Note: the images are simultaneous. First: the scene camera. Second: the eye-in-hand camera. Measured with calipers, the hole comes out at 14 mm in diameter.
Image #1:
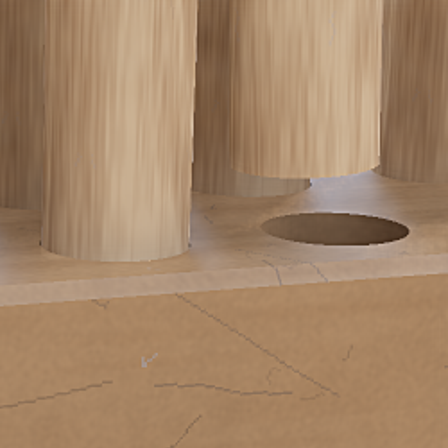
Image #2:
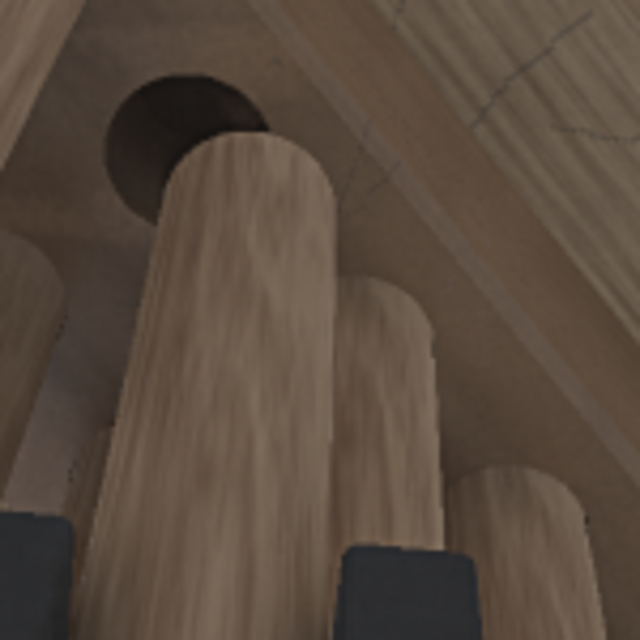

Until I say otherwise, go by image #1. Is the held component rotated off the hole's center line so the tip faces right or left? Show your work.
Tip at [303, 163]
10 mm back along its center line: [304, 55]
If it were straight, that would be at [309, 55]
The difference has a component of 4.5 px left
At about 11.1 px/mm, that's 4.5 / 11.1 = 0.4 mm
Its tail end leans asin(0.4 / 10) = 2° that way, so its tip points right
Final answer: right

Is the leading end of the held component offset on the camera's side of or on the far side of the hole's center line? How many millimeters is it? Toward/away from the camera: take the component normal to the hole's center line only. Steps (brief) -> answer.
Image #1: tip at [303, 163], hole at [334, 228]
Image #2: tip at [249, 211], hole at [189, 154]
Let g be the gap along the axis, d the offset away from image #1's camera, and s the offset to the right in image #1
s ≈ -3.2 mm
In image #1 it looks 6.0 mm out along the axis: 0.97 g + 0.22 d = 6.0
In image #2 it looks 5.7 mm across the axis (right is positive): -0.89 d - 0.45 s = 5.7
Solving: g = 7.3 mm, d = -4.8 mm
Final answer: 4.8 mm to the camera's side
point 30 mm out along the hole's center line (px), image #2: [149, 307]
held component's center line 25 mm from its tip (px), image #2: [231, 363]
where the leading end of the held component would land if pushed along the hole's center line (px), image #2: [254, 178]
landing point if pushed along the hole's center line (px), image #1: [299, 238]
